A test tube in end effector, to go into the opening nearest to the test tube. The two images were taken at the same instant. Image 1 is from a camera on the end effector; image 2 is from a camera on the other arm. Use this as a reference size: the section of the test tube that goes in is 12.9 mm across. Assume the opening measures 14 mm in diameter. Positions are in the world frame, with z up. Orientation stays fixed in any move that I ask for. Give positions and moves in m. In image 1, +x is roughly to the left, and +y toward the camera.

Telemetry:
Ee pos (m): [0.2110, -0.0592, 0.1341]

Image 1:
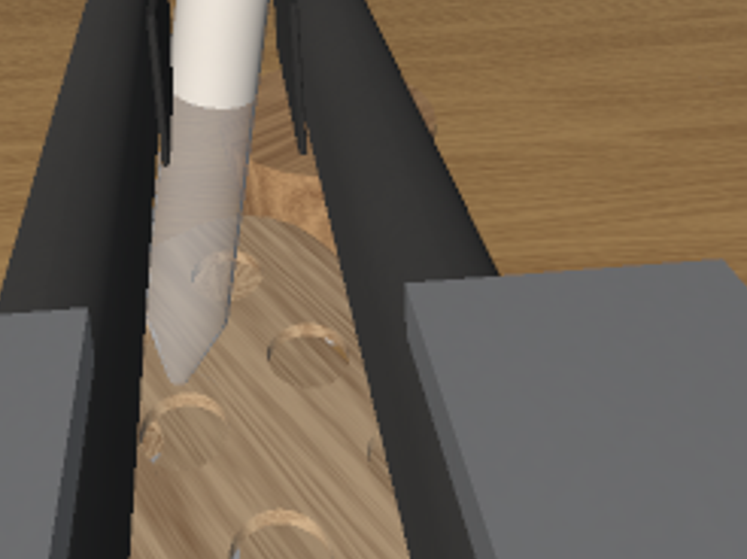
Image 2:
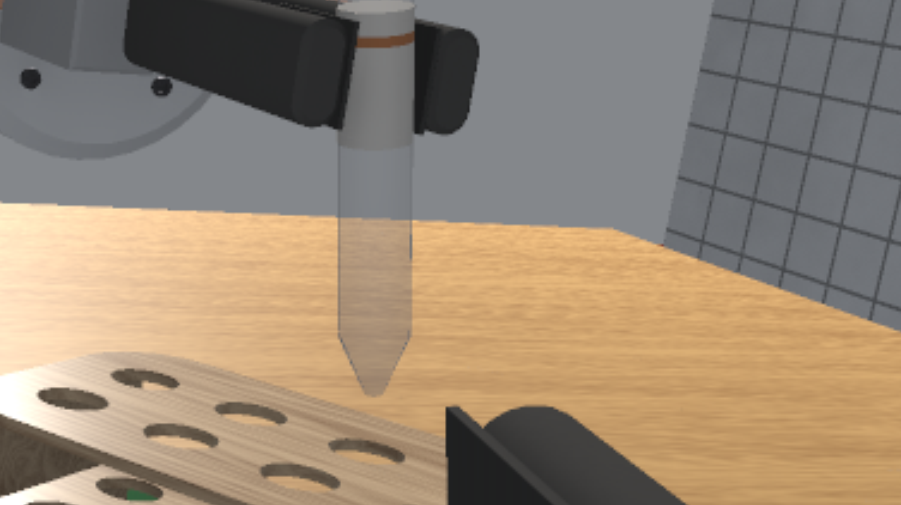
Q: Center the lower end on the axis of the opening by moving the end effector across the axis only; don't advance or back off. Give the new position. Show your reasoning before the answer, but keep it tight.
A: Now at [0.2110, -0.0592, 0.1341]
Move by [-0.0001, -0.0010, 0.0000]
x: 0.2110 - 0.0001 = 0.2109
y: -0.0592 - 0.0010 = -0.0602
z: 0.1341 + 0.0000 = 0.1341
So: [0.2109, -0.0602, 0.1341]
